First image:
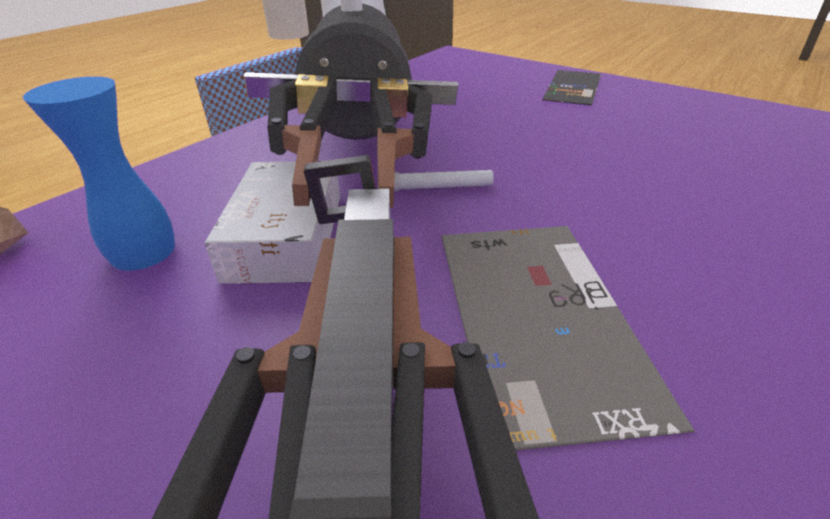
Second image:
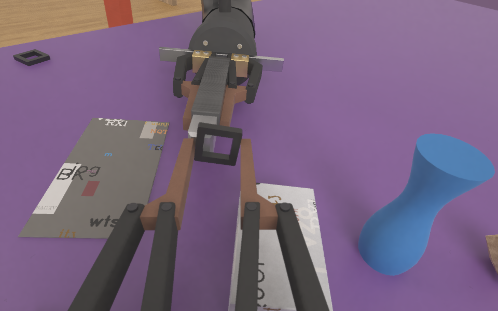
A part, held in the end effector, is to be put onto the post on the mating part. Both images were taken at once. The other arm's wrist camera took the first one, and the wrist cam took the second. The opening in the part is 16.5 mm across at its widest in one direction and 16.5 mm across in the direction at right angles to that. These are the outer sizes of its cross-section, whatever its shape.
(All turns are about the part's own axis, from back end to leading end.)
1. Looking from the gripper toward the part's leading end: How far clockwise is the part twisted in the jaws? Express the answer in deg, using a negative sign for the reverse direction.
10
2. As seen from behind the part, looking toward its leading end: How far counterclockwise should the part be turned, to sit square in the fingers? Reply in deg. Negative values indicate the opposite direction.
10
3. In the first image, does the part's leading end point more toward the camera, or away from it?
toward
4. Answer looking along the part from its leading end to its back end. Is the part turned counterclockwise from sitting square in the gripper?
yes
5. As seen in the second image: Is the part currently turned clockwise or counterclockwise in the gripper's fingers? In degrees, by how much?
clockwise, 10°
